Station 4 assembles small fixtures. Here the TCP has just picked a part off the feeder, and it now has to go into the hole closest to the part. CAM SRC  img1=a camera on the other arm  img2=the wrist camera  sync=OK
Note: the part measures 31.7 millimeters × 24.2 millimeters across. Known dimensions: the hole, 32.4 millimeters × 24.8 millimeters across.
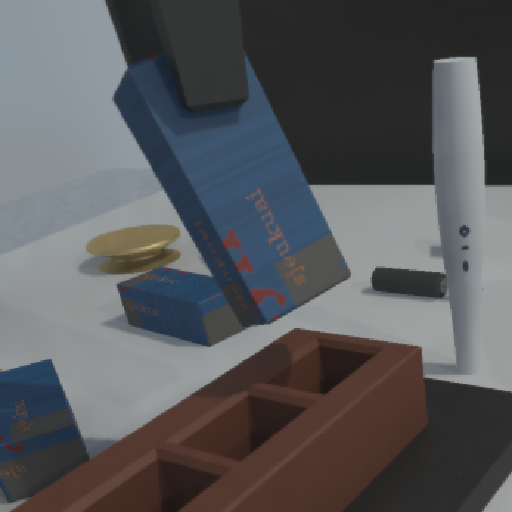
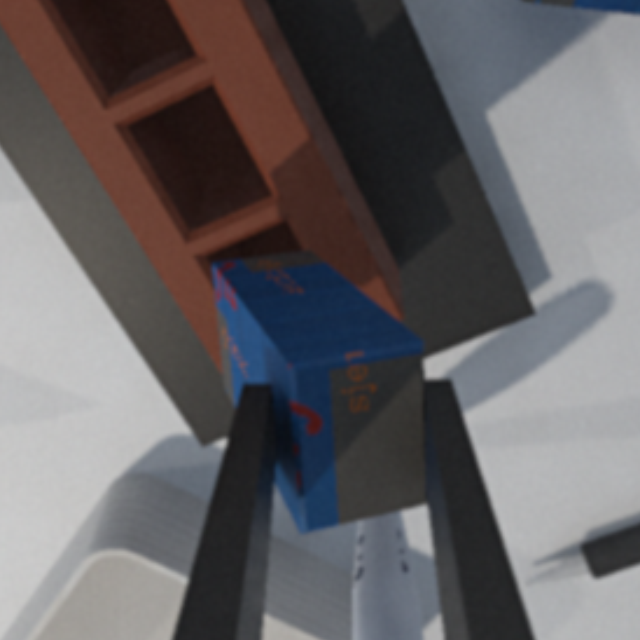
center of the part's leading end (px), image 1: [296, 302]
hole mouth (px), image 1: [320, 364]
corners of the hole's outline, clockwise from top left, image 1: [261, 379], [317, 340], [376, 349], [323, 391]
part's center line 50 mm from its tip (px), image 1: [212, 142]
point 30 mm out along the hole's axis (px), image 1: [304, 276]
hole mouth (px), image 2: [272, 289]
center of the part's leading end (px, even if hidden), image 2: [266, 317]
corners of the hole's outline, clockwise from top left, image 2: [203, 259], [286, 222], [339, 319], [259, 352]
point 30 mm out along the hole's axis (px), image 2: [264, 348]
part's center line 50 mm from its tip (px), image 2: [326, 393]
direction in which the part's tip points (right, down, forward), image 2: [-0.33, -0.24, 0.91]
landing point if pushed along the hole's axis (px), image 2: [272, 275]
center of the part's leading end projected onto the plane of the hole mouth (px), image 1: [309, 368]

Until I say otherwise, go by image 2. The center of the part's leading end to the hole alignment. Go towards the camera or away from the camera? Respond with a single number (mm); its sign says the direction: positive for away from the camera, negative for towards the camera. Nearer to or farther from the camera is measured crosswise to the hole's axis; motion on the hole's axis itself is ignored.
4.3

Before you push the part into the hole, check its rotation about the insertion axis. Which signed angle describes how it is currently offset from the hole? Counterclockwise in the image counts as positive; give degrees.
-24.0°

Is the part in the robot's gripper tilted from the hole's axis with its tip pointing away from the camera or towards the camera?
away

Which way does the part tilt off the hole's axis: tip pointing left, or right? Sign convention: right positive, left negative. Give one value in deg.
-16.0

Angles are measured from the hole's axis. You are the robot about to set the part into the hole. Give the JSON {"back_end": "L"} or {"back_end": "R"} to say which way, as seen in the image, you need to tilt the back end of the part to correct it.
{"back_end": "L"}

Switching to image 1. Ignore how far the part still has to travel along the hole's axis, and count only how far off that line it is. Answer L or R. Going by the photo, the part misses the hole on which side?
L

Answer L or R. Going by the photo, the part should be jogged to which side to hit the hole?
R
